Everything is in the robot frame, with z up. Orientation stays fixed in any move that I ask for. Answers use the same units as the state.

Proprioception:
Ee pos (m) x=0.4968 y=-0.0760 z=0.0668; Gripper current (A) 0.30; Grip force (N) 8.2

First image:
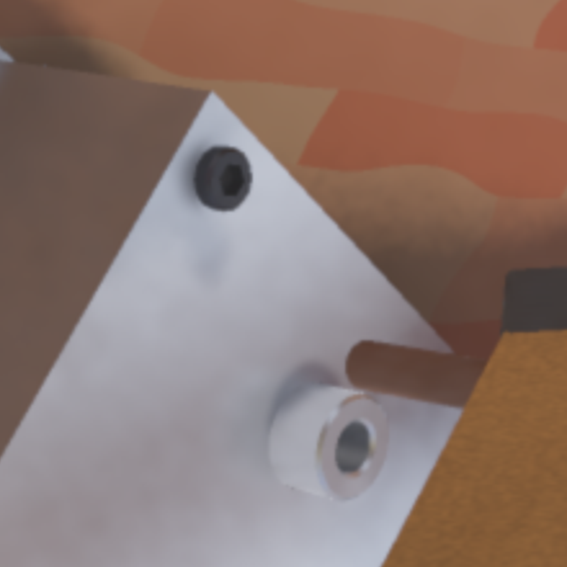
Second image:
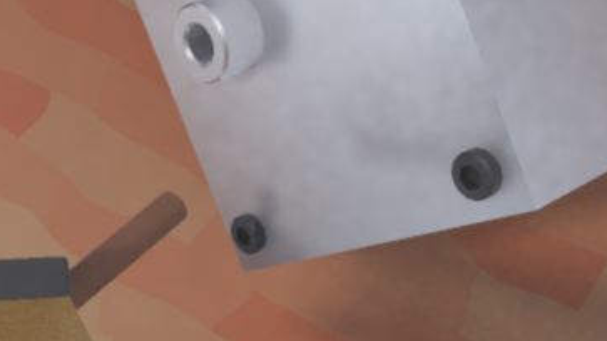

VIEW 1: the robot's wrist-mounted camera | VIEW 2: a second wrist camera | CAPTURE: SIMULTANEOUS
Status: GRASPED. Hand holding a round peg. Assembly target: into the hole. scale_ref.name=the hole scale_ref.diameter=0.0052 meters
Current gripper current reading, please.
0.30 A
